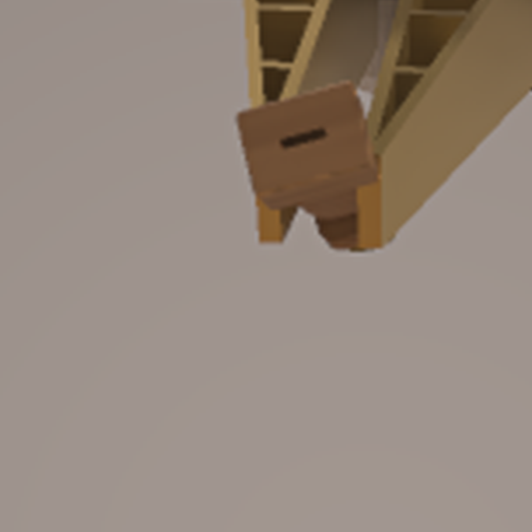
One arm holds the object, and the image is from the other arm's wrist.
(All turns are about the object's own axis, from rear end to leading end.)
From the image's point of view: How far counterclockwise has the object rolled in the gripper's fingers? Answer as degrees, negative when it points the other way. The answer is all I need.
17
